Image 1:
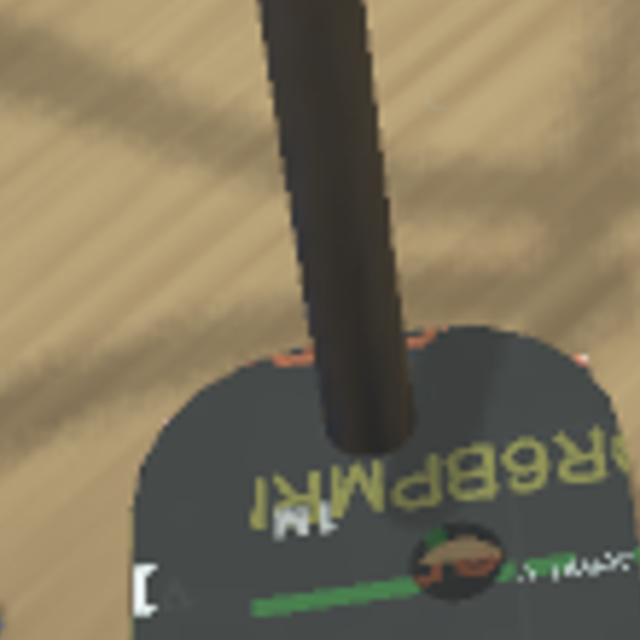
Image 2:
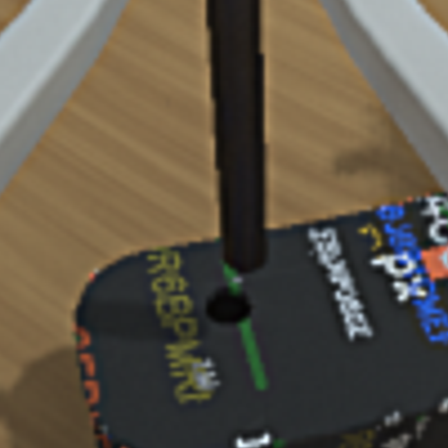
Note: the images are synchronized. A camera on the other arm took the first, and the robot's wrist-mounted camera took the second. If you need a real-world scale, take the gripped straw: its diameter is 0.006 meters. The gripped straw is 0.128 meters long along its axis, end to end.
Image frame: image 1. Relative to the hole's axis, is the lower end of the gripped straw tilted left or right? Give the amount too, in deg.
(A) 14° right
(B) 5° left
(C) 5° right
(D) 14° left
B
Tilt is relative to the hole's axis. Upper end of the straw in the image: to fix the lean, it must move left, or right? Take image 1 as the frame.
left
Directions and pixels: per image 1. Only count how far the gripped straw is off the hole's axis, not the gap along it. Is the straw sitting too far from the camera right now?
No
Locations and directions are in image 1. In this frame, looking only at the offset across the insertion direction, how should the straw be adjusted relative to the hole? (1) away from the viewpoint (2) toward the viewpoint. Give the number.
1
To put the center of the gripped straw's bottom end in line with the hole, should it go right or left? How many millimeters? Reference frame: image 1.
Right, 3.1 mm
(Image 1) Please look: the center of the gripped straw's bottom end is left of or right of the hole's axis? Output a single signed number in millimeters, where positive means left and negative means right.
3.1
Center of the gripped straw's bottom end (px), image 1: (370, 422)
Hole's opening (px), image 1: (457, 561)
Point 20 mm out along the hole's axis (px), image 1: (408, 382)
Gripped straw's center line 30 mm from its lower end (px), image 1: (322, 85)
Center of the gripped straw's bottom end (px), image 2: (245, 255)
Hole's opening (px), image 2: (228, 306)
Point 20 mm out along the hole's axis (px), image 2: (228, 235)
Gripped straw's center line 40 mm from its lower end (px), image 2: (235, 42)
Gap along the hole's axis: 18.5 mm
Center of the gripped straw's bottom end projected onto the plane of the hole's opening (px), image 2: (243, 320)
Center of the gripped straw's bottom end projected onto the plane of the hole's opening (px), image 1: (418, 584)
